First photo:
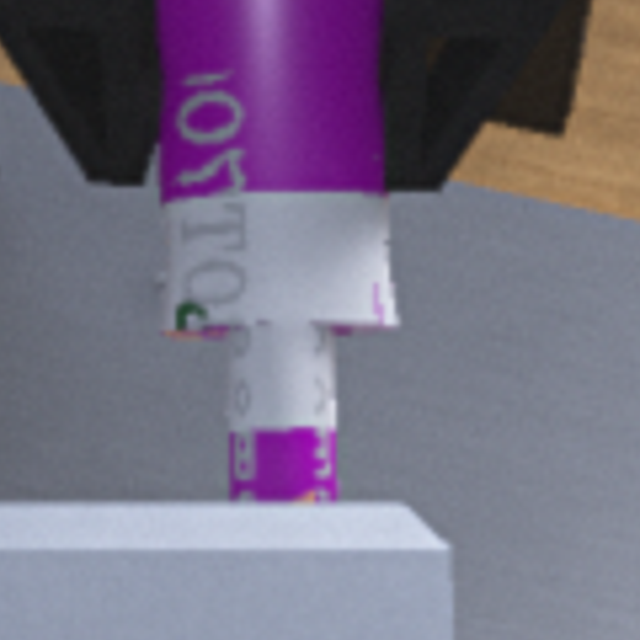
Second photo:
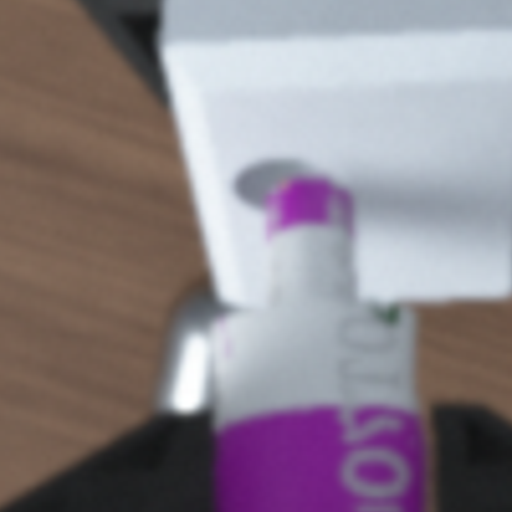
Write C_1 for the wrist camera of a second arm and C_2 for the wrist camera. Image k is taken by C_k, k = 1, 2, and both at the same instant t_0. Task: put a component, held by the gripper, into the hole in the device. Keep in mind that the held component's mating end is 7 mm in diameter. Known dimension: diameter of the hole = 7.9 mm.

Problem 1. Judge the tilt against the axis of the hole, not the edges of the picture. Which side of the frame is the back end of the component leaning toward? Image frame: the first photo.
Left
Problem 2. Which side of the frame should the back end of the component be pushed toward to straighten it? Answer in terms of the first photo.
Right
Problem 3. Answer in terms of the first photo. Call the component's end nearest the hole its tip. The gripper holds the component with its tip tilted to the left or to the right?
The tip is tilted to the right.
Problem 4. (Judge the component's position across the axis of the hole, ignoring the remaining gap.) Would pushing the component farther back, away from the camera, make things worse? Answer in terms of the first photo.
Yes
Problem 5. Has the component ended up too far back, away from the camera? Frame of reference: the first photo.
Yes
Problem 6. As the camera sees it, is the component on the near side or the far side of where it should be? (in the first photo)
the far side
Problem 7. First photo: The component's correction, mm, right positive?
1.9 mm
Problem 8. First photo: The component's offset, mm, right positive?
-1.9 mm
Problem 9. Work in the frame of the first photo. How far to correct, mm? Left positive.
-1.9 mm
